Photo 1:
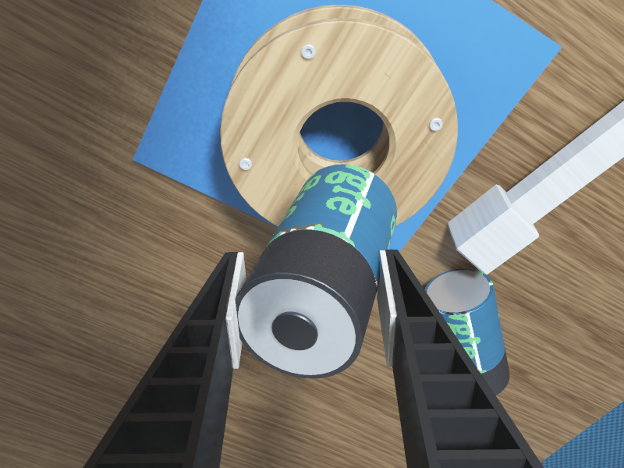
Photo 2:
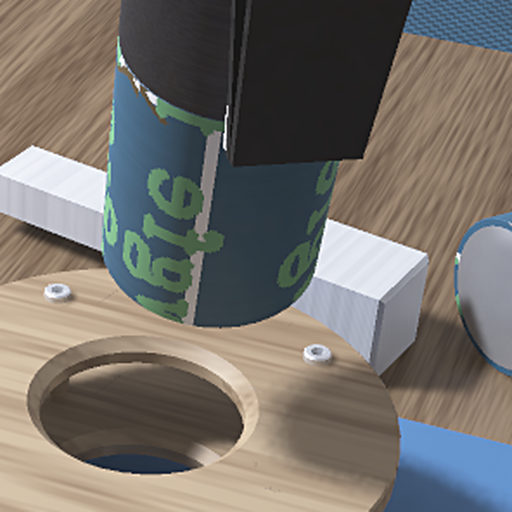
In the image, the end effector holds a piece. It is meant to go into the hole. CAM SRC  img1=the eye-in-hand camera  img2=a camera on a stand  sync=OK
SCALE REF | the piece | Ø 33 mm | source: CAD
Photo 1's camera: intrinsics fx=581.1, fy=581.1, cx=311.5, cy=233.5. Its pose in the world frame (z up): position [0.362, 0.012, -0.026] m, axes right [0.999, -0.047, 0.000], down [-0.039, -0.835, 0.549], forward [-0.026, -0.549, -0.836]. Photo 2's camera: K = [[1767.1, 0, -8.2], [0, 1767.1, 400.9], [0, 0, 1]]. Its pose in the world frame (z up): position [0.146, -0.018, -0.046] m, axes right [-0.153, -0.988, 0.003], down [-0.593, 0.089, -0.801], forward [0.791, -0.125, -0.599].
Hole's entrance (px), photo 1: [343, 148]
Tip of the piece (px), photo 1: [347, 209]
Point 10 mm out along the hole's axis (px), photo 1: [345, 160]

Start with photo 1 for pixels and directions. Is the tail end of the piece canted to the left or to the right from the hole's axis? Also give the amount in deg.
Left, 15°

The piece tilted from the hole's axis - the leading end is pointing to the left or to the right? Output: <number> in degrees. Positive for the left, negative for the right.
-15
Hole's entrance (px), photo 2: [142, 401]
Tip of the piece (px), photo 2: [208, 248]
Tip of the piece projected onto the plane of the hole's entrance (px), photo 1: [343, 169]

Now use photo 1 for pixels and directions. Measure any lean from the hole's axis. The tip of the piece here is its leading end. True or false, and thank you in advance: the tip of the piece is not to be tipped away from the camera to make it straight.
True

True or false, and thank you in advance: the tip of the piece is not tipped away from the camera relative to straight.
False
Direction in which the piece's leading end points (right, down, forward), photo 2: [-0.01, 0.62, 0.78]
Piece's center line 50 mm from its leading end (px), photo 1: [307, 302]
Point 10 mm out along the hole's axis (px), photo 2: [145, 351]
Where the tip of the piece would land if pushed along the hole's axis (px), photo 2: [195, 397]

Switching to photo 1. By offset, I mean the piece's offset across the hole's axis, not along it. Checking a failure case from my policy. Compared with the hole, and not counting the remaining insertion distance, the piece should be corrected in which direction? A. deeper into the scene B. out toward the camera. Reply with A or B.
B

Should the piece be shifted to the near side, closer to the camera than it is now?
Yes

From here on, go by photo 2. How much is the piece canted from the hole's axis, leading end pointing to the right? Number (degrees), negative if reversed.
-2

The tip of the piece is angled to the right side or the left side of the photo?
It is angled to the left side.
